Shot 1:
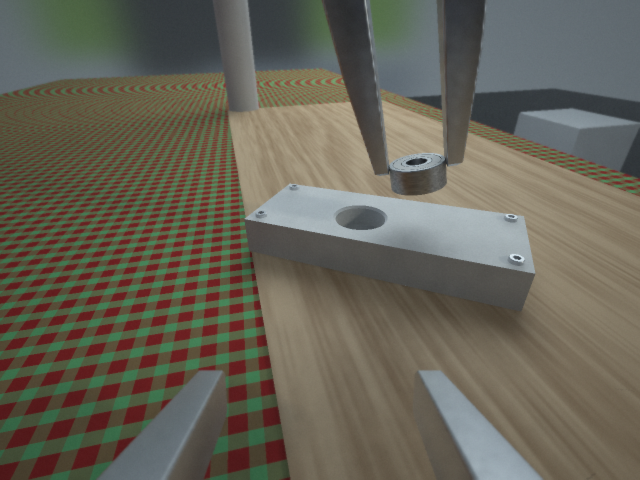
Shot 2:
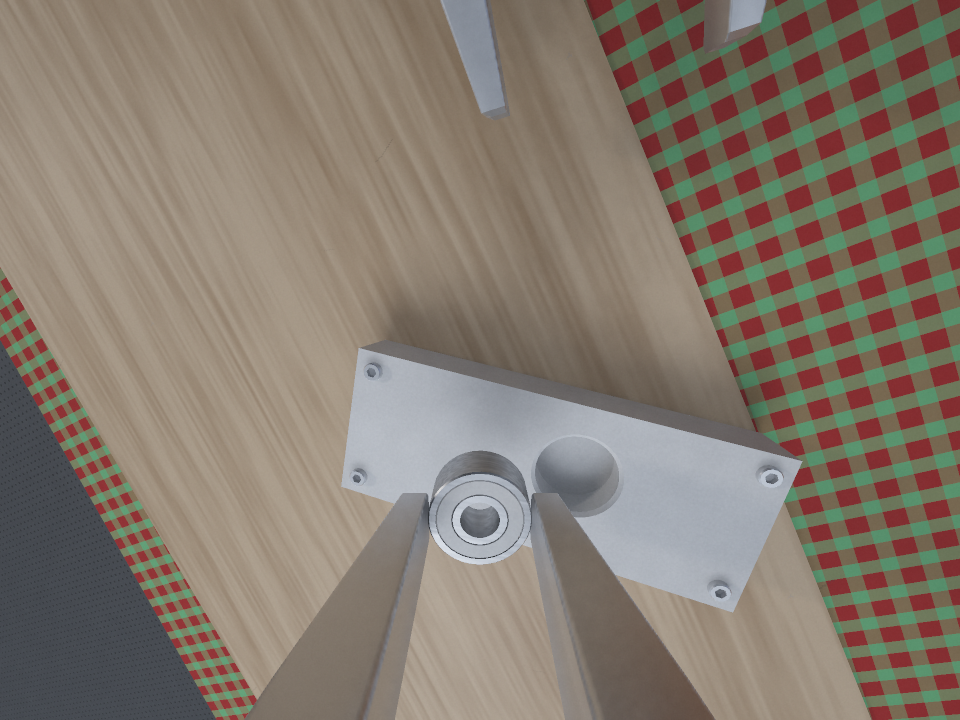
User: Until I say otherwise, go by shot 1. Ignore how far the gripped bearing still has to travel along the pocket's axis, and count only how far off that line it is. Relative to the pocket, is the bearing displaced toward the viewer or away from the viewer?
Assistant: Toward the viewer
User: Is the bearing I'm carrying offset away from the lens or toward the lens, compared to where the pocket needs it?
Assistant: It's offset toward the lens.
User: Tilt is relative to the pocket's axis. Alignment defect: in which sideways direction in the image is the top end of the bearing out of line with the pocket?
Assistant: Left
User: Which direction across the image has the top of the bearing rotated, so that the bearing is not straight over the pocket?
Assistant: Left
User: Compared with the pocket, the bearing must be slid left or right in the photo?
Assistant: Left
